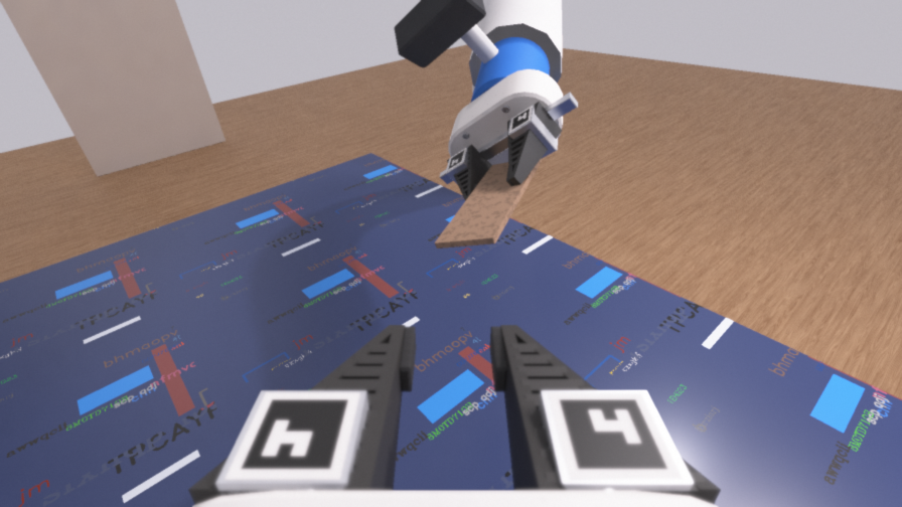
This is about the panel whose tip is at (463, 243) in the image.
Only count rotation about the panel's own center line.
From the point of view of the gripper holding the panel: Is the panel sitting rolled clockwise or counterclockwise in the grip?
counterclockwise
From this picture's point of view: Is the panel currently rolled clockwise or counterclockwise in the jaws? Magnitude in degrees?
clockwise, 18.4°
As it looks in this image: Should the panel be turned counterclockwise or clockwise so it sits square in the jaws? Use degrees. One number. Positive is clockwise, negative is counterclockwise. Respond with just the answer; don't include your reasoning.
-18.4
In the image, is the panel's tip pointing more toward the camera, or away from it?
toward
